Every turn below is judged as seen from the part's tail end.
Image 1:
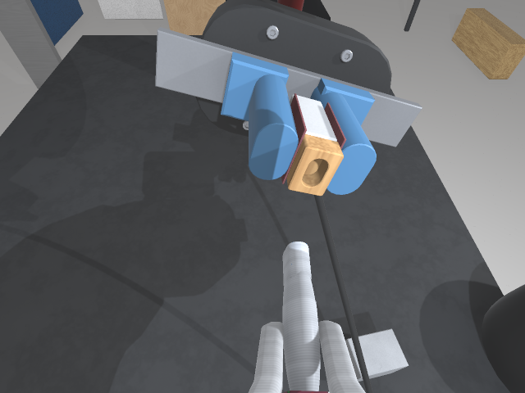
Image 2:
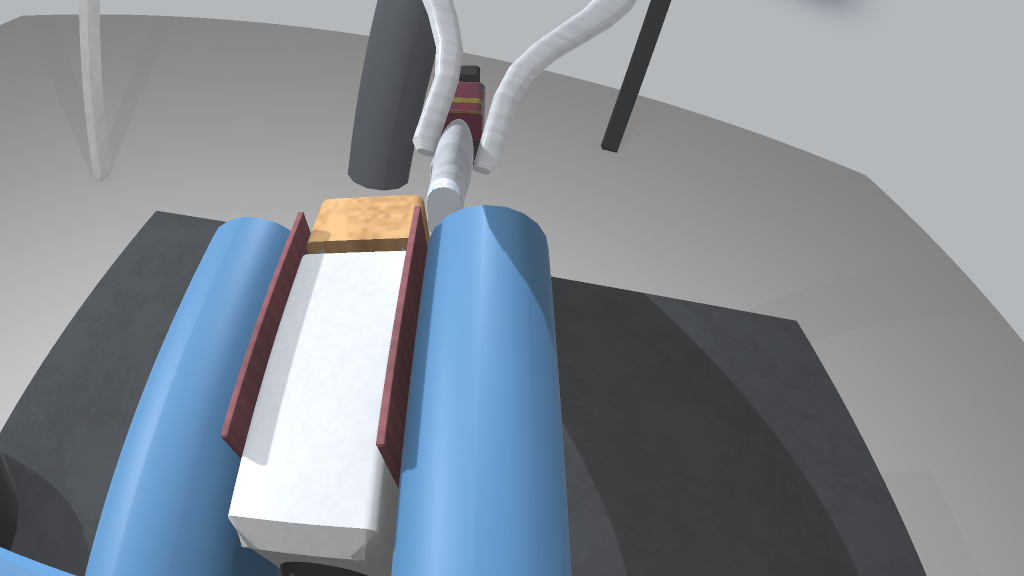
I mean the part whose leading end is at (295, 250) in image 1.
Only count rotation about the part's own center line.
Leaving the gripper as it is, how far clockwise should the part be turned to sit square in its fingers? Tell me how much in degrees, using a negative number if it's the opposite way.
-17

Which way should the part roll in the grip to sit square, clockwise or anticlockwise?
anticlockwise

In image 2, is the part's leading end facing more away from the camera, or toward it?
toward
